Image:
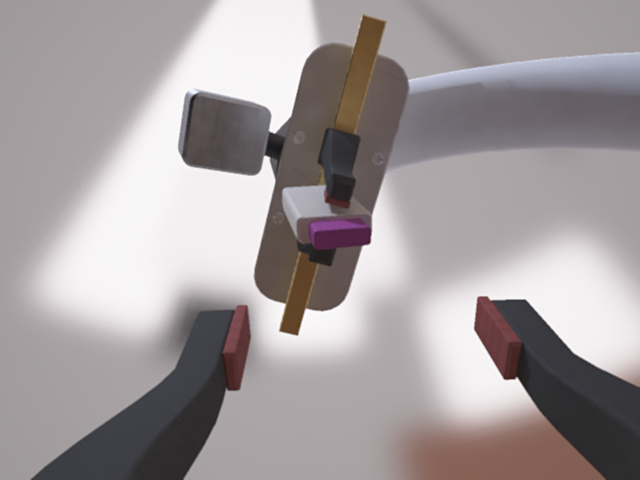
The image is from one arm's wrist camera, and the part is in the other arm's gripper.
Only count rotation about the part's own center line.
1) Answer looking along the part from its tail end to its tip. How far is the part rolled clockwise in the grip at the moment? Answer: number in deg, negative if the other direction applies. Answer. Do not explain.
16.1
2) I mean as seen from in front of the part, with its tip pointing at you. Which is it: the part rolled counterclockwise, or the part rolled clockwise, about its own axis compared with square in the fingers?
counterclockwise
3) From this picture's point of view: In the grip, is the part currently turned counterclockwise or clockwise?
counterclockwise
